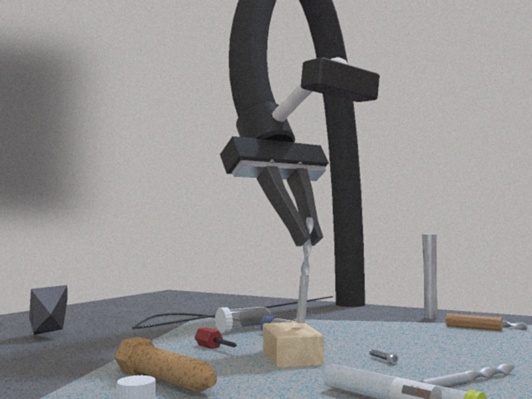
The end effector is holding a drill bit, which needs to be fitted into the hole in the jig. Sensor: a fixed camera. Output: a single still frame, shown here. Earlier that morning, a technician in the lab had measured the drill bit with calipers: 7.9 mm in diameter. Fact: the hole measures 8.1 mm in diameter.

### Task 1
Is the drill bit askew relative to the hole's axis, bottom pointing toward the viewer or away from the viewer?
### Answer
toward
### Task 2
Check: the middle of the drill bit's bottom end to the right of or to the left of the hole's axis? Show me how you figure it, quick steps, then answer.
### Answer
Bottom at (300, 322), hole at (295, 328)
Gap along the axis ≈ 4.2 mm
Pushed straight in, it lands at (300, 327)
Its miss has a component of 4.9 px to the right
Scale that way ≈ 1.13 px/mm
Offset = 4.9 / 1.13 = 4.3 mm
Final answer: right
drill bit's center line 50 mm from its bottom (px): (305, 266)
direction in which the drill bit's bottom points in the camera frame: [-0.10, 0.99, -0.14]
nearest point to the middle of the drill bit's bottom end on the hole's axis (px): (295, 323)
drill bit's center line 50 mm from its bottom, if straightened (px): (299, 266)
